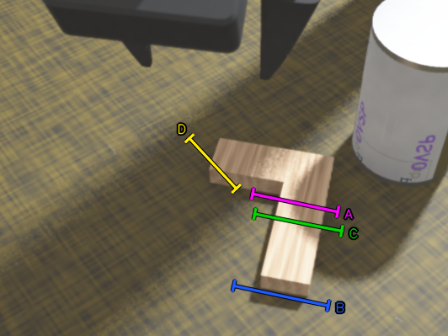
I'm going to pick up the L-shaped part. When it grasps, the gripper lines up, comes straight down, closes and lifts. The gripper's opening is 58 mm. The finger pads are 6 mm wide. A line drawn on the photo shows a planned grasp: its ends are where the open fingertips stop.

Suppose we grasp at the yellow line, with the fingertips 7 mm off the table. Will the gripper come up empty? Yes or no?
Yes
